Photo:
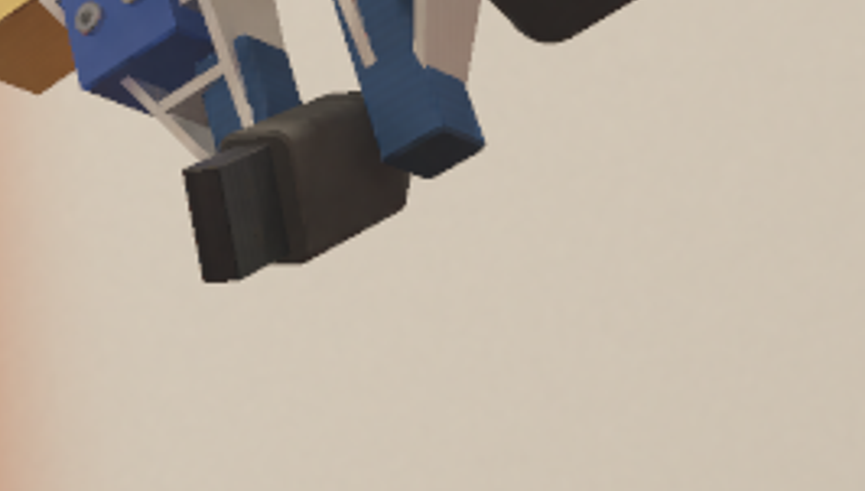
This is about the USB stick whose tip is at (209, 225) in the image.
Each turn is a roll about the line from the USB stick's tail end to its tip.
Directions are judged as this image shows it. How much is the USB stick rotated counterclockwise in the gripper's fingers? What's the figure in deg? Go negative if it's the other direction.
-22.9
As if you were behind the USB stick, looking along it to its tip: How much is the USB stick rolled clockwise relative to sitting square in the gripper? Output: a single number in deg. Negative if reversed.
-22.9
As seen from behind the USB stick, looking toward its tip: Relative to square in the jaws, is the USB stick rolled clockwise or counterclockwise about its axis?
counterclockwise
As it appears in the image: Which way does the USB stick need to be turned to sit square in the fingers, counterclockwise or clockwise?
counterclockwise
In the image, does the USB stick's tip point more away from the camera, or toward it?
toward
